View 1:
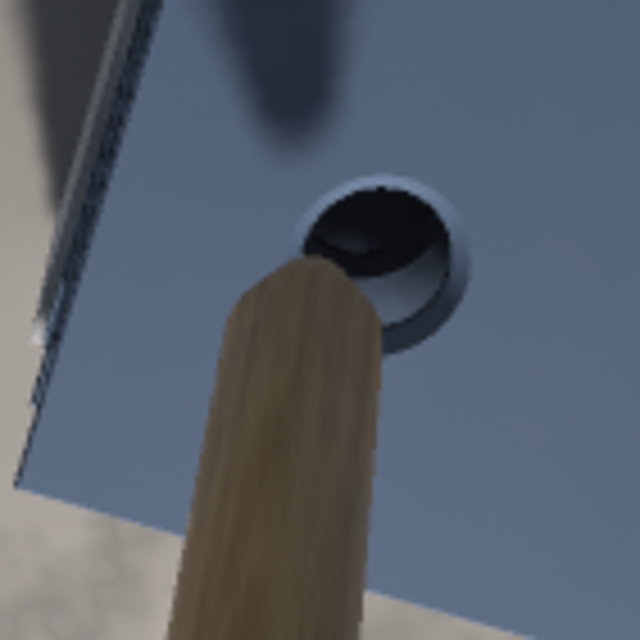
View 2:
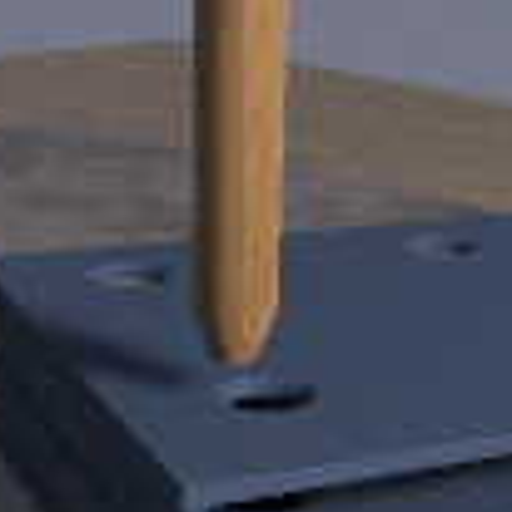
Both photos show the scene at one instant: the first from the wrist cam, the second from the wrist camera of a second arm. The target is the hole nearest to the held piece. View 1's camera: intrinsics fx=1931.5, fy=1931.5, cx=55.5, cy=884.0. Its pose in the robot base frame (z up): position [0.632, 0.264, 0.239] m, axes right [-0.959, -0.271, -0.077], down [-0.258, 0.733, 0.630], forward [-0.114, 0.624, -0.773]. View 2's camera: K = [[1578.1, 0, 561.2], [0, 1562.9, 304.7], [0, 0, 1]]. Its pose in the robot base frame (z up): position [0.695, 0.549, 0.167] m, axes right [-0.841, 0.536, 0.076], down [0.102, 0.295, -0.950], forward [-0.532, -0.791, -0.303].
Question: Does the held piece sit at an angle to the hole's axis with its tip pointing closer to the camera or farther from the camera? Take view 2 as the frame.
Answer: farther
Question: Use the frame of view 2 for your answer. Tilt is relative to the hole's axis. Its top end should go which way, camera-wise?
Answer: Away from the camera.
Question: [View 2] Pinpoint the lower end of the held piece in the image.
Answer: x=233, y=353
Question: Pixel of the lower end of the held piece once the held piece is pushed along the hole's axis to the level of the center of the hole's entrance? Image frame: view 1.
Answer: x=307, y=260
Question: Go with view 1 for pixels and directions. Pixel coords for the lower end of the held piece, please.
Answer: x=309, y=295
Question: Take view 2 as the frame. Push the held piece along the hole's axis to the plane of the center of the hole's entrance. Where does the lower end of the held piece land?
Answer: x=233, y=400
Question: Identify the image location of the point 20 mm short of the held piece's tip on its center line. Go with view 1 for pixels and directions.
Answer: x=292, y=424
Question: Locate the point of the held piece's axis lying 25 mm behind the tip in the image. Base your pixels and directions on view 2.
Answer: x=236, y=210
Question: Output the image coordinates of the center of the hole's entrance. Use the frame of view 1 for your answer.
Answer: x=376, y=268
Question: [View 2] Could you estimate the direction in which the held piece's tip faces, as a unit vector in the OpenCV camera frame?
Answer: [-0.11, 0.90, 0.43]
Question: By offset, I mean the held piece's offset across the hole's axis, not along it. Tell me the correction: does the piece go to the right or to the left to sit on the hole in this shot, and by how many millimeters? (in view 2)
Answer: To the right, 5.2 millimeters
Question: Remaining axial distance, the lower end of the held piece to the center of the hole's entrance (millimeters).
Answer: 8.0 mm
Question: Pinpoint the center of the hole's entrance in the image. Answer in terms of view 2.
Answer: x=265, y=392
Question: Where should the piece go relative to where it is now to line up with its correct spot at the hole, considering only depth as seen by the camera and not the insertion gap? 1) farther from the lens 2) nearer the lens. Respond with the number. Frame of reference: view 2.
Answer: 1
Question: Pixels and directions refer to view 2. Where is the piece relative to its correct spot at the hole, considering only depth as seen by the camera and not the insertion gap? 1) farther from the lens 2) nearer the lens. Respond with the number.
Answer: 2
